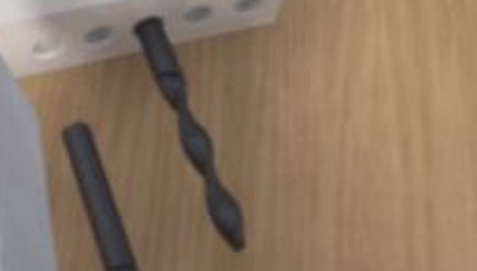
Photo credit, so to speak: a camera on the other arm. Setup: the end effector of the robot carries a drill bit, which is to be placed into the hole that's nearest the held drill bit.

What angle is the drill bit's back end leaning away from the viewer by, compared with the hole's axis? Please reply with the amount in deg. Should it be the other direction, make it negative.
0.0

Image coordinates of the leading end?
[74, 128]

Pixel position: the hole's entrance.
[48, 47]

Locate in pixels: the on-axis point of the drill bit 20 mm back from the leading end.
[94, 188]

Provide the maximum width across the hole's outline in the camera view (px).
29

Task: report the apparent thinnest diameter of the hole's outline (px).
16

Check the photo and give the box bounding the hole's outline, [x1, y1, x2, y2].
[34, 39, 62, 56]

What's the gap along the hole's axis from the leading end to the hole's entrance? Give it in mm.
30 mm

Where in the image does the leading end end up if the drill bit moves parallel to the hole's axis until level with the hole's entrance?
[48, 47]

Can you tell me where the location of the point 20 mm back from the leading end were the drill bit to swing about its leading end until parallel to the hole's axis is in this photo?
[94, 188]
